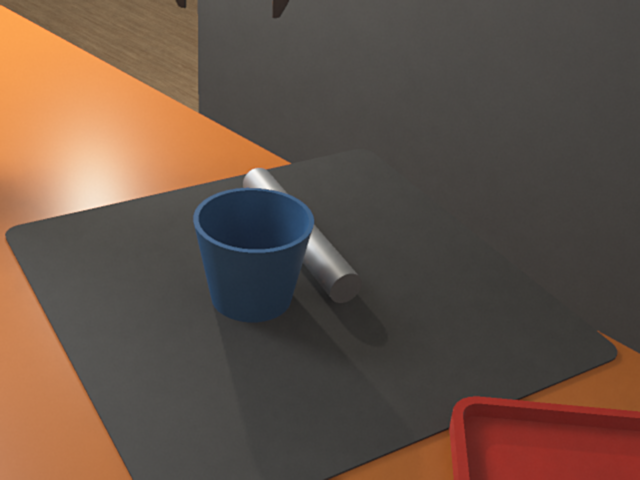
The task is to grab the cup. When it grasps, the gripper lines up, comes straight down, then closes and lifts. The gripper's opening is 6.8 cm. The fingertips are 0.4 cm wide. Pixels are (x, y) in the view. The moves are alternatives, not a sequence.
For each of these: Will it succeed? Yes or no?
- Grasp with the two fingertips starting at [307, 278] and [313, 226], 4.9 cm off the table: No
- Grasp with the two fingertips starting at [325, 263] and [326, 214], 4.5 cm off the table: No
